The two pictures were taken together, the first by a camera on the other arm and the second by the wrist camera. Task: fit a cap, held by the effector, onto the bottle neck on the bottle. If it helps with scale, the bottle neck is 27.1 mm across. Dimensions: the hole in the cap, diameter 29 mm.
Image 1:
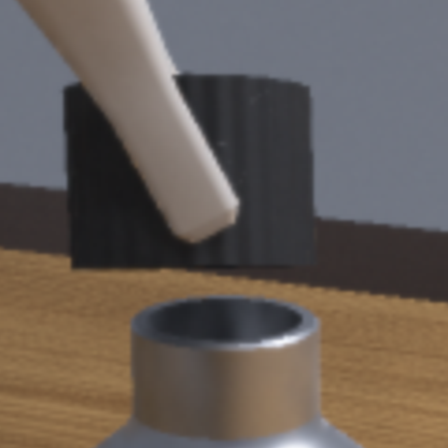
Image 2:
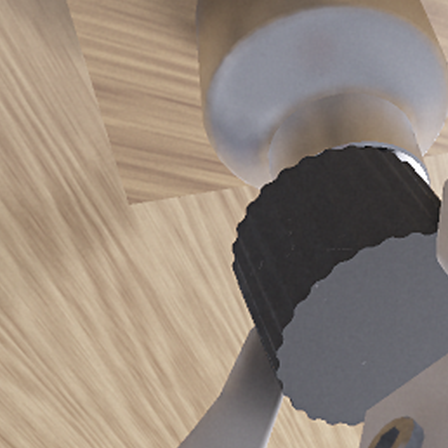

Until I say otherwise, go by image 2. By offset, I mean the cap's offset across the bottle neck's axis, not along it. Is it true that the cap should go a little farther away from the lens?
Yes

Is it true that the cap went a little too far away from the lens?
No

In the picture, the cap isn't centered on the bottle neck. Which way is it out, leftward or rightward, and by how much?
Leftward, 4.5 mm

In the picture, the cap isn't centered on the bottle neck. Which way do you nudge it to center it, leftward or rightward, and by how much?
Rightward, 4.5 mm

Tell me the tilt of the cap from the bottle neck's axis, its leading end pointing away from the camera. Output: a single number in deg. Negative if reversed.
9

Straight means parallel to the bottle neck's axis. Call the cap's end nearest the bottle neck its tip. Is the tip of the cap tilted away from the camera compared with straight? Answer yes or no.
yes

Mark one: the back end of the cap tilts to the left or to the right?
right
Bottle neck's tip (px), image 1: (225, 318)
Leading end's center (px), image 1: (195, 267)
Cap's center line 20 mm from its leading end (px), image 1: (189, 124)
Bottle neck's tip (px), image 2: (356, 202)
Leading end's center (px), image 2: (336, 236)
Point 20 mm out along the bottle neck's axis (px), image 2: (378, 291)
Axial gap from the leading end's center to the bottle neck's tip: 0.0083 m
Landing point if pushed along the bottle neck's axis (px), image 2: (328, 200)
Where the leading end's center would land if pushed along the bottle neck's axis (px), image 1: (196, 324)
